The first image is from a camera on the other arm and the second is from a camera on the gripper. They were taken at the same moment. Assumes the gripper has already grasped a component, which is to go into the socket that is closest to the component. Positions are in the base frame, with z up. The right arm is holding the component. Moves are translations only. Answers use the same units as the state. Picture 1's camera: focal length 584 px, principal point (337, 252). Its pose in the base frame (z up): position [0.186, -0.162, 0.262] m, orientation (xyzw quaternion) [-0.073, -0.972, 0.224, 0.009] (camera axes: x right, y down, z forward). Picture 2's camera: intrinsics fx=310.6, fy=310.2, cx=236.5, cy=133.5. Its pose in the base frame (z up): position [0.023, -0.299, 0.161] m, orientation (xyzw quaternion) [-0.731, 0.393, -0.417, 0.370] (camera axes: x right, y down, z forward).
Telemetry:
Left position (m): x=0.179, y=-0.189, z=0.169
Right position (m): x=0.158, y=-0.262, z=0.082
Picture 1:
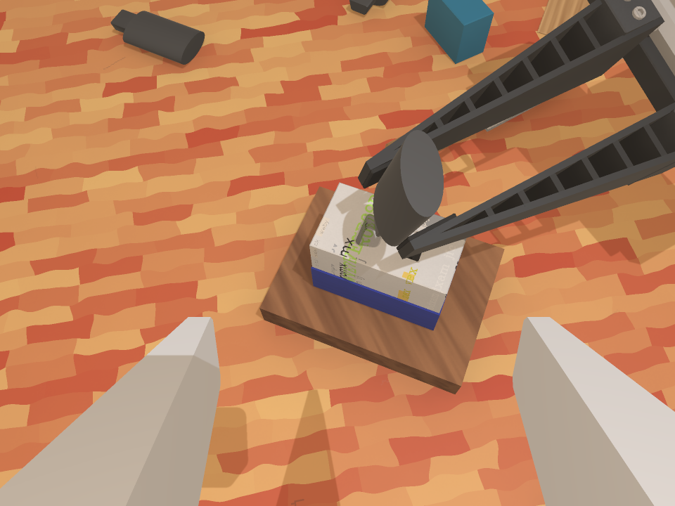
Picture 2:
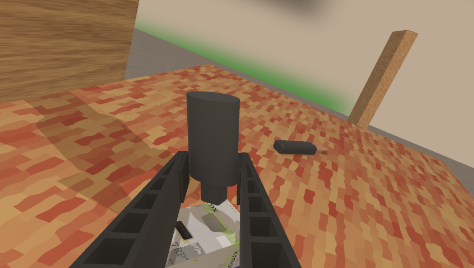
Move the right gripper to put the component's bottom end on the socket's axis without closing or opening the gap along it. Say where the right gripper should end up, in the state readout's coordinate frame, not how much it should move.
x=0.161, y=-0.266, z=0.082
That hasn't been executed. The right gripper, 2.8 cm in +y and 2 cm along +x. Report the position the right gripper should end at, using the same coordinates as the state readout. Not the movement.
x=0.178, y=-0.234, z=0.082
